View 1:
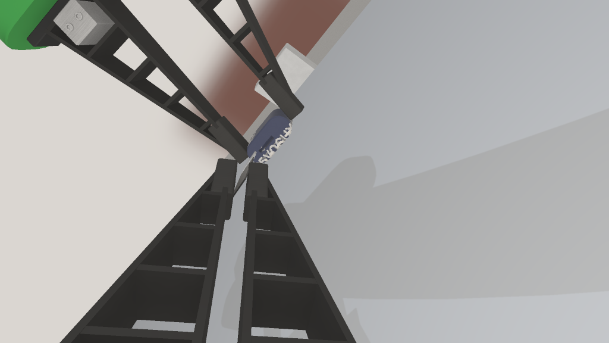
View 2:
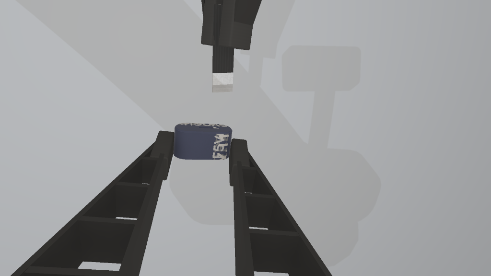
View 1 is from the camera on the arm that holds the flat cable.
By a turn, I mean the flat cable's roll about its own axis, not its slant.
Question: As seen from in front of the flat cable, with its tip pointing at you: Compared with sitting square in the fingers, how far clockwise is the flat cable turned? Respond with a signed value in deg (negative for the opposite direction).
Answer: -26
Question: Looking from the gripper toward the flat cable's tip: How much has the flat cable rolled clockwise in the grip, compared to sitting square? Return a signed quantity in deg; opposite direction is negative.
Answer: 26
